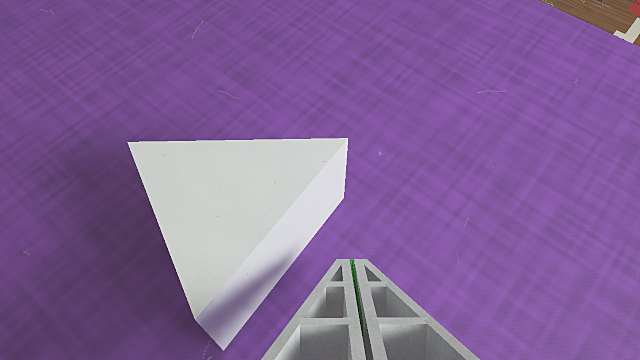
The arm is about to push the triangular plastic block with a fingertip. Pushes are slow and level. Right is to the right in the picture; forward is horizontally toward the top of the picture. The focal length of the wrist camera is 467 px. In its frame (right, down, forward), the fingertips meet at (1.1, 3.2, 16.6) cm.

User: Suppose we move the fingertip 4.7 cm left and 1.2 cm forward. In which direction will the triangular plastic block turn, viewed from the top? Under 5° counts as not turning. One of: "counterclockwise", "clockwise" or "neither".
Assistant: clockwise

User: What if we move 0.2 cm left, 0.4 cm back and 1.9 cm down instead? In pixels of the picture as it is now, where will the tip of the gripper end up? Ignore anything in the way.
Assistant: (344, 297)

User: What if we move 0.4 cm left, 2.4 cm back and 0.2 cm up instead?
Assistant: (341, 339)

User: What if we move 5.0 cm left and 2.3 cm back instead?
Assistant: (202, 337)

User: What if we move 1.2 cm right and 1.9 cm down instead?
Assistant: (378, 286)
